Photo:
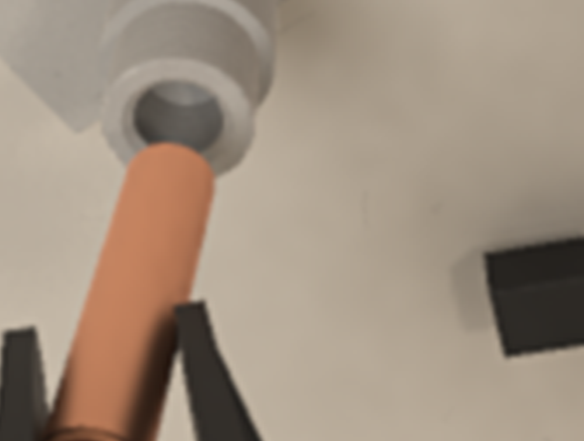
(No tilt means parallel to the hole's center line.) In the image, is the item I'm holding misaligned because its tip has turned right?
Yes
